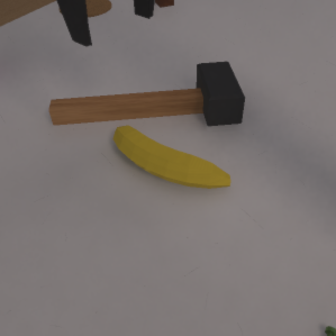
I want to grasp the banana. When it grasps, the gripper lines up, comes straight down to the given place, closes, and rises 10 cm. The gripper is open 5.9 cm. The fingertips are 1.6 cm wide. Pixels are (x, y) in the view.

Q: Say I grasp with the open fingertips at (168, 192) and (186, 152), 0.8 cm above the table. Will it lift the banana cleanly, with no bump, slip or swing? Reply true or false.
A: true
